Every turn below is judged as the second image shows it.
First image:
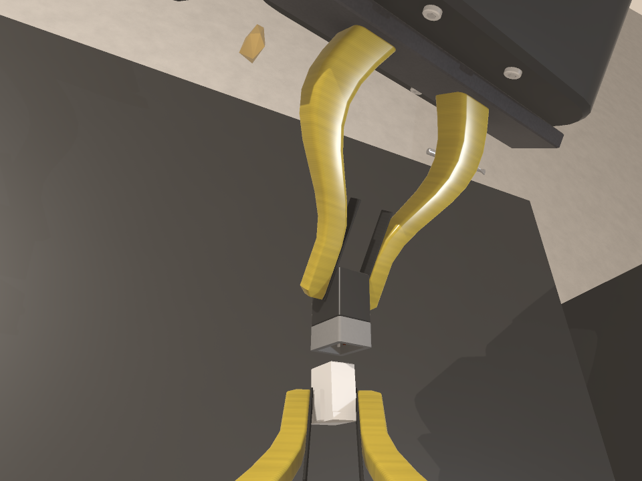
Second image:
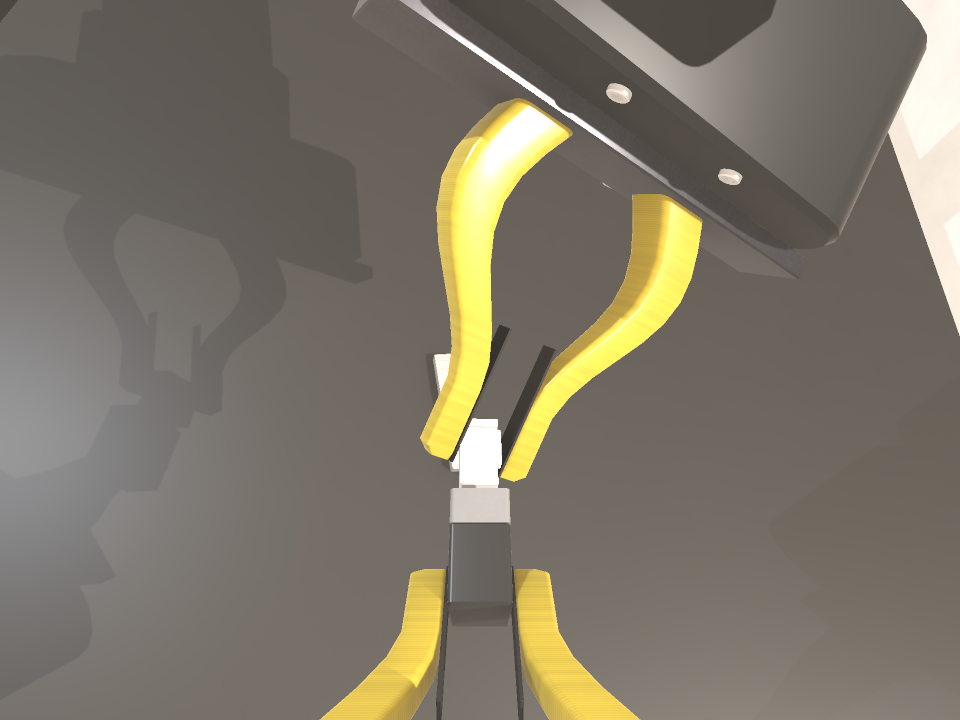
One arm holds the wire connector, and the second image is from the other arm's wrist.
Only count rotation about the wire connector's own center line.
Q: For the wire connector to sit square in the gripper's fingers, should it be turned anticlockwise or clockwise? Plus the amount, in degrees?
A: 32° clockwise
